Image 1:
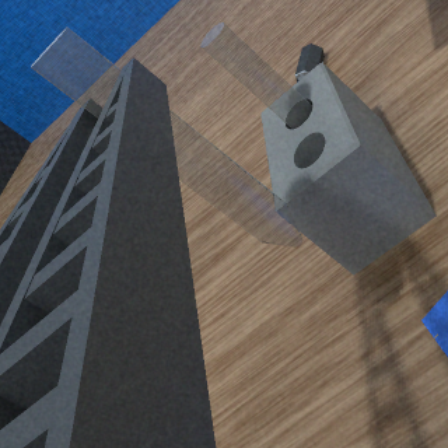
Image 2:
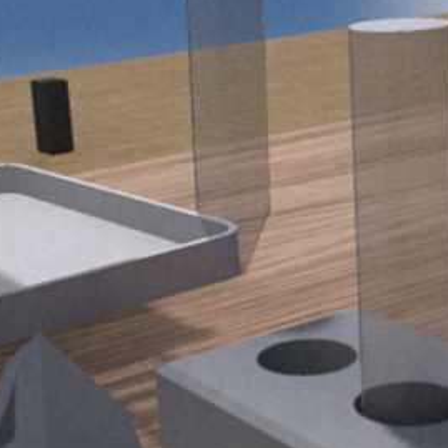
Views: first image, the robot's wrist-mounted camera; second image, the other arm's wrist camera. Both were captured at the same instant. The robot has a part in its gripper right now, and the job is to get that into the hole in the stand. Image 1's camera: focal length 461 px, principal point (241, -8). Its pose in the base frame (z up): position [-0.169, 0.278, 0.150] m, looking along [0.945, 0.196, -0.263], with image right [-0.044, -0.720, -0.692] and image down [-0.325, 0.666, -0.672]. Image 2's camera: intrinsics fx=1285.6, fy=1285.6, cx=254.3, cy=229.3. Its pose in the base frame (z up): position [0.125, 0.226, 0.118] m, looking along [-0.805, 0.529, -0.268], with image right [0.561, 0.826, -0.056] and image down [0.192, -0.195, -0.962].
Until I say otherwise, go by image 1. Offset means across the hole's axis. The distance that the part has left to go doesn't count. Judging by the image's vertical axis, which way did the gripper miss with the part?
Down

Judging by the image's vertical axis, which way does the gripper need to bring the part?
Up
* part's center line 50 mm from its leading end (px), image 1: (178, 147)
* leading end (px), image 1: (298, 241)

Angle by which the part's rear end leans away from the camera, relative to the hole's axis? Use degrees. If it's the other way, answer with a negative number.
1.0

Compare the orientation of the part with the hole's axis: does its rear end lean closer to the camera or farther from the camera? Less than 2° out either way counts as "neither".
neither

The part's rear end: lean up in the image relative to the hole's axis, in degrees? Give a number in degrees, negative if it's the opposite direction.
-0.7

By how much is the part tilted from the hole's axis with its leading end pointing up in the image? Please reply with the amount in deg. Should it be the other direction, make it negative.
0.7
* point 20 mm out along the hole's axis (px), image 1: (273, 118)
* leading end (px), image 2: (235, 273)
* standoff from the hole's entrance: 2.6 mm
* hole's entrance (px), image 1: (309, 149)
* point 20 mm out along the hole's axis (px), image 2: (301, 230)
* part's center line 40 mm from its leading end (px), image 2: (226, 50)
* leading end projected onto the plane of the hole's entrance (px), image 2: (236, 287)
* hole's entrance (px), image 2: (307, 356)

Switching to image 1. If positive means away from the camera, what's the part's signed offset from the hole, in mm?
-27.7 mm
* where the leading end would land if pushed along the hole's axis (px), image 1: (304, 246)
